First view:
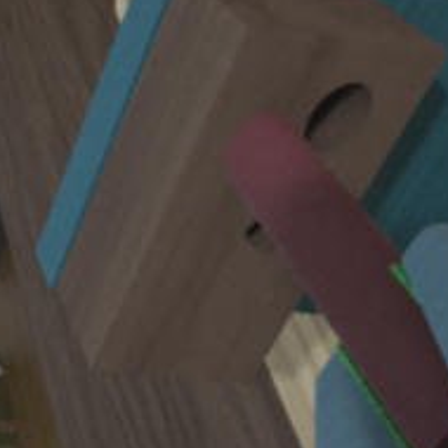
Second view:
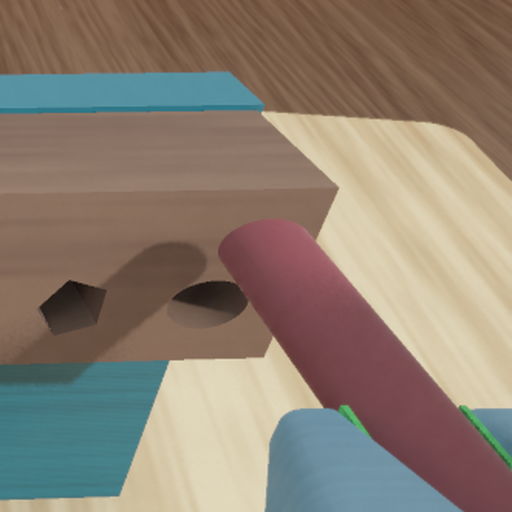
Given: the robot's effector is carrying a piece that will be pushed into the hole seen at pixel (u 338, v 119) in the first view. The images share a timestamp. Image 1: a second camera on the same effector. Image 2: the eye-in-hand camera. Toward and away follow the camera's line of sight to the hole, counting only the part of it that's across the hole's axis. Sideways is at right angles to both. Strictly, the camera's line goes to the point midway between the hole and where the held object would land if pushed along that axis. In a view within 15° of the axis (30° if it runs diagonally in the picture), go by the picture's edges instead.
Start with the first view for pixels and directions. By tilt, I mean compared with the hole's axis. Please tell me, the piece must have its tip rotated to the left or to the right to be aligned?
To the left.

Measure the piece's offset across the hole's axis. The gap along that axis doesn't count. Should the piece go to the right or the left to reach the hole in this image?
The right

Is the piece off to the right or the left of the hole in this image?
The left

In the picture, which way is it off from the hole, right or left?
left

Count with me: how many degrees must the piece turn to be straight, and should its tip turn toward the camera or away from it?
2 degrees, away from the camera.

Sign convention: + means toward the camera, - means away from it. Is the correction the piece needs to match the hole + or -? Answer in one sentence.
The correction is -.
